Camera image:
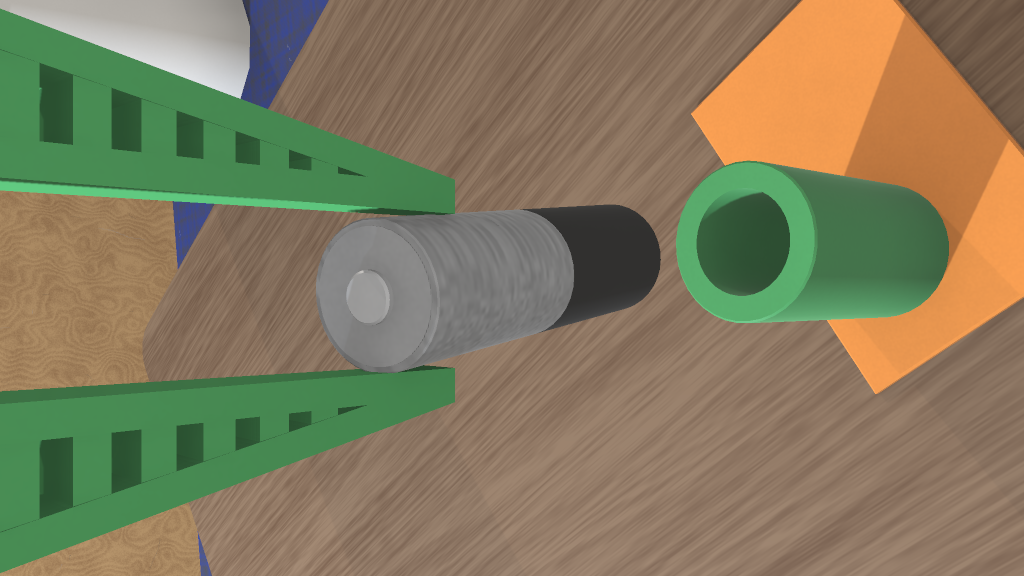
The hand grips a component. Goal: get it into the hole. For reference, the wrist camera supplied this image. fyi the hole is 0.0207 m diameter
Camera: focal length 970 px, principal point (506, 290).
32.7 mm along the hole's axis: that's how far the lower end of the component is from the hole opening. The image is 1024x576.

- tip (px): (611, 257)
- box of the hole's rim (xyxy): [696, 188, 790, 295]
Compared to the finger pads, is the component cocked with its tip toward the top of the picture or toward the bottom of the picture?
up
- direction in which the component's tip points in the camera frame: [0.52, -0.10, 0.85]
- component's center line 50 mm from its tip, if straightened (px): (376, 248)
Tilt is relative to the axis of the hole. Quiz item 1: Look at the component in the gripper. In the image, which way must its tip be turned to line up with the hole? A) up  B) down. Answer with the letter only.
B
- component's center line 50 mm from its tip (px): (447, 284)
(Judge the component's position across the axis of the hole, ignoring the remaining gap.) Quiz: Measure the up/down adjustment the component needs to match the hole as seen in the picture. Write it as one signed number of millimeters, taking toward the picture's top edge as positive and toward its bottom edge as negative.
+4 mm
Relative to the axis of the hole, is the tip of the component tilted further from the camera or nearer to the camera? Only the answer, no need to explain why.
further
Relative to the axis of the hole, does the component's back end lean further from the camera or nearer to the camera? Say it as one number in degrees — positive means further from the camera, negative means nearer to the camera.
-15
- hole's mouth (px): (741, 242)
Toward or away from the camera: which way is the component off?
Away from the camera
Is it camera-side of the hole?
No.
